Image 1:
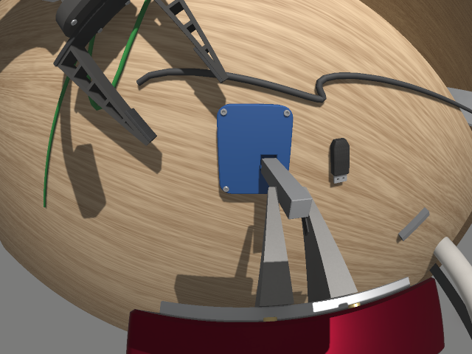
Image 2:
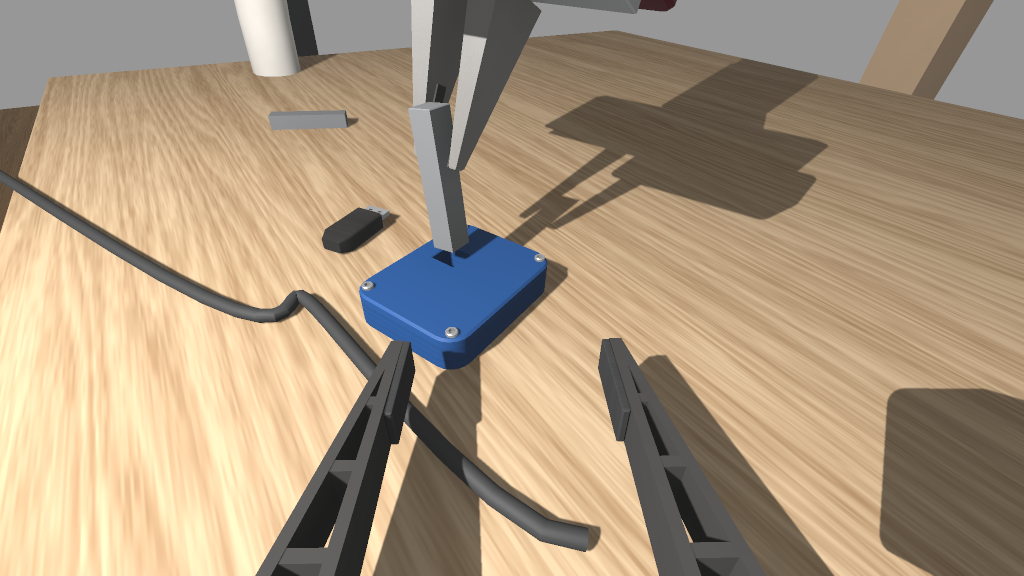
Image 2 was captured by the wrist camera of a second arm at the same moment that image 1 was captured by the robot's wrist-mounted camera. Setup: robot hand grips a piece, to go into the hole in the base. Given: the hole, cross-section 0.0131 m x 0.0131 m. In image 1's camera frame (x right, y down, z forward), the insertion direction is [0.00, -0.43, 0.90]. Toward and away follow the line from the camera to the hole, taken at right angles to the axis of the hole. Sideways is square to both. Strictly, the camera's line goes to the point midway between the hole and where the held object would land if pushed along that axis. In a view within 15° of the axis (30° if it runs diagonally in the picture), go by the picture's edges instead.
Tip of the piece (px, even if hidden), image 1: (268, 165)
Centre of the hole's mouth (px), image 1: (268, 162)
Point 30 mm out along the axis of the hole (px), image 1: (274, 178)
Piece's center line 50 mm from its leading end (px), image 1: (292, 198)
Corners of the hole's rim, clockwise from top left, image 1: (260, 155), (277, 155), (276, 170), (260, 170)
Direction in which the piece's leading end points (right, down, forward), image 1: [-0.14, -0.43, 0.89]
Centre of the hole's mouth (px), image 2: (451, 255)
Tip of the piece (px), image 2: (451, 245)
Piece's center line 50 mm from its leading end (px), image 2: (433, 134)
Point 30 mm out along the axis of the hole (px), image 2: (448, 197)
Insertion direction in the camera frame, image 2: [-0.04, 0.78, 0.62]
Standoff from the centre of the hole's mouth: 6 mm
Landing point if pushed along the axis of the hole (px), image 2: (452, 256)
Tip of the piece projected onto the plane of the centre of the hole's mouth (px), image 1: (267, 162)
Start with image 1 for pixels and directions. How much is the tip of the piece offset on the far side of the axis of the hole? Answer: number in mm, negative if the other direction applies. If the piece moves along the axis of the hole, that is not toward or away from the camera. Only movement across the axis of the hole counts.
-1
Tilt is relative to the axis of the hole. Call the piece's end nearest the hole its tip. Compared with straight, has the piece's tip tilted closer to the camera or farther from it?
Closer to the camera.
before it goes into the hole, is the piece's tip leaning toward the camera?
yes
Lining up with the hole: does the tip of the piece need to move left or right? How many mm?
Right, 1 mm
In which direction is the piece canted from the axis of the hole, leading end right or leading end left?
Left
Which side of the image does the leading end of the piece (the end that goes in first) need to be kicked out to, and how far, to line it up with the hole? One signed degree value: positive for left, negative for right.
-8°
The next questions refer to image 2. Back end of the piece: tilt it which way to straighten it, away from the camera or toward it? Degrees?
Toward the camera, 6°
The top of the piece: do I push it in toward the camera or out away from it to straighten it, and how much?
In toward the camera, 6 degrees
